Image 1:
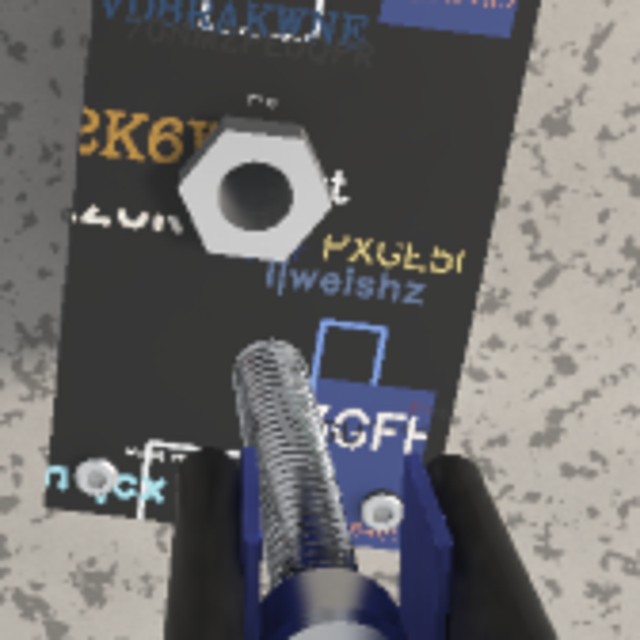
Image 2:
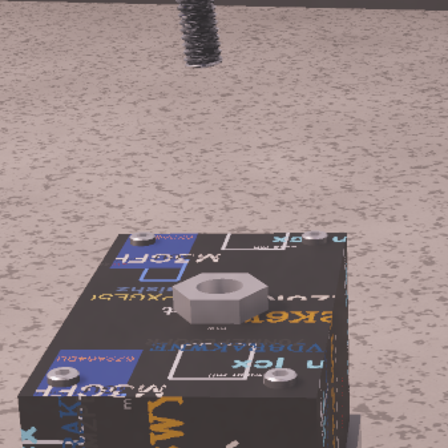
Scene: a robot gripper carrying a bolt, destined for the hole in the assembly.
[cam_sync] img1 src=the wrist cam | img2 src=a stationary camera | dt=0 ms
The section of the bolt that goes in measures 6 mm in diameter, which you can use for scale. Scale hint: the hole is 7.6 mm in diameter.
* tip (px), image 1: [269, 369]
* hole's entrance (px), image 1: [255, 197]
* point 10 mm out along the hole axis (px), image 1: [256, 238]
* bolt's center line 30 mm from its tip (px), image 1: [318, 600]
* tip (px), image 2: [204, 64]
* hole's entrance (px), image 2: [219, 286]
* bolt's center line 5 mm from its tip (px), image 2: [199, 31]
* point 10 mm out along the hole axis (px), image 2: [216, 225]
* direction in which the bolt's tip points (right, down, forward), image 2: [0.13, 0.92, 0.38]
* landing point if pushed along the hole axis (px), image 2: [214, 286]
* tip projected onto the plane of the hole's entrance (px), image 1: [262, 196]
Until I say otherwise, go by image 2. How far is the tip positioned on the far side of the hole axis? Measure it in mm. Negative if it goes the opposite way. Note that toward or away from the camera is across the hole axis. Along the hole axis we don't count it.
-0.1
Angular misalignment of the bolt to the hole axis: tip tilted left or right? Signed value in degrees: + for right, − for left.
4.9
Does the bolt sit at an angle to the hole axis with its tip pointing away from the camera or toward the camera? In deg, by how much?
0.0°
